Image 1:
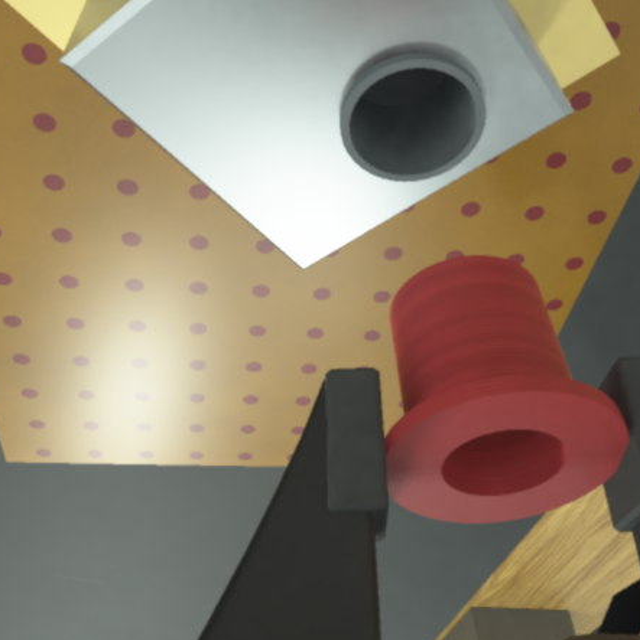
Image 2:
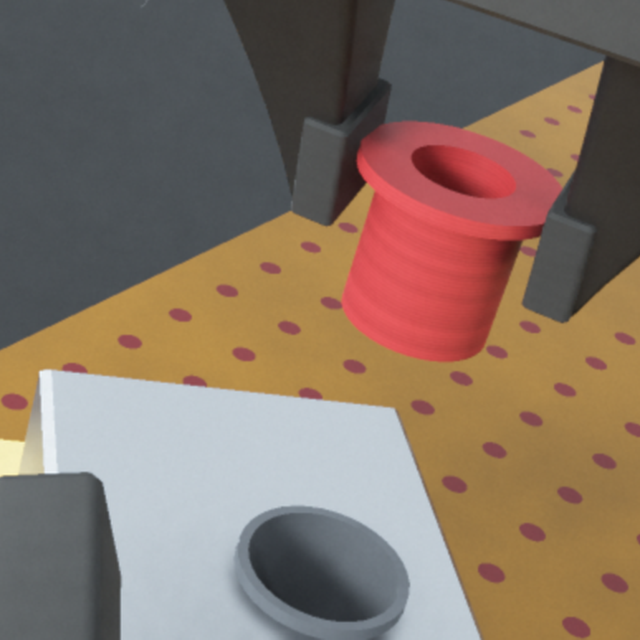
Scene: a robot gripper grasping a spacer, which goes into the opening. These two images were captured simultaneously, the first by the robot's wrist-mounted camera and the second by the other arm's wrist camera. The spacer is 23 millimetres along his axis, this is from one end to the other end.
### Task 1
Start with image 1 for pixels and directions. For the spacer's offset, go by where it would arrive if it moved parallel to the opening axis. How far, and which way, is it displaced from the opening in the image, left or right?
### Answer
0.8 mm right
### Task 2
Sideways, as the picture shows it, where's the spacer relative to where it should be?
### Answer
Too far right
